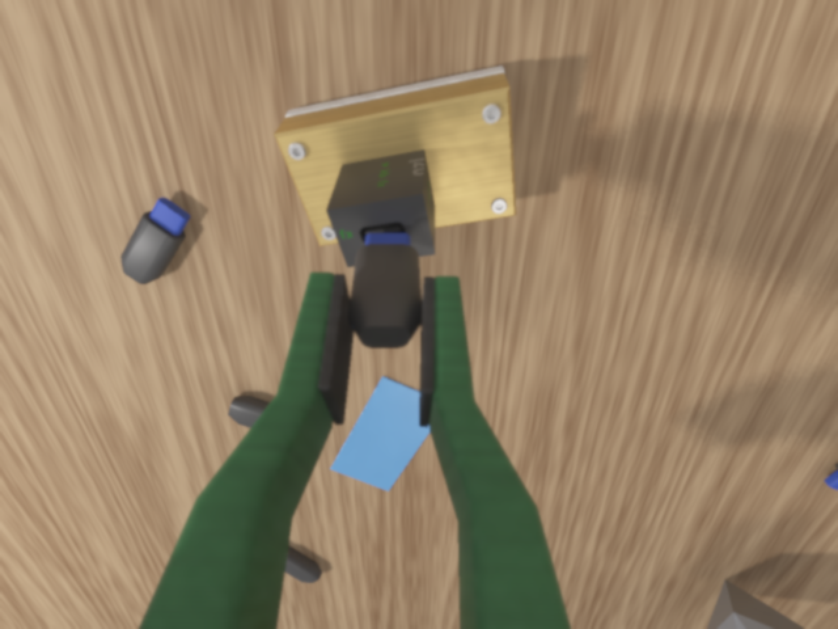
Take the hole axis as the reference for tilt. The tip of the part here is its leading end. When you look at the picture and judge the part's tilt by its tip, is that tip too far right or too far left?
The tip is too far left.
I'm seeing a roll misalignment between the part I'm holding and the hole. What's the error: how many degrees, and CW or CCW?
13° CW
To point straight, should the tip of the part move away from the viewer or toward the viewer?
toward
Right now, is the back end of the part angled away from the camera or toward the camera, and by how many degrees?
Toward the camera, 3 degrees
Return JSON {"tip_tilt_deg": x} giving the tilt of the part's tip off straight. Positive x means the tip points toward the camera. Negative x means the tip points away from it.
{"tip_tilt_deg": -3}
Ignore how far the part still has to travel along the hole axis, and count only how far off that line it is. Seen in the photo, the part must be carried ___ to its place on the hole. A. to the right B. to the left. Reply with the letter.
B
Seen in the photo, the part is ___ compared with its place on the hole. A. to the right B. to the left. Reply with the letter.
A
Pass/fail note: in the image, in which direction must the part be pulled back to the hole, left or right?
Left
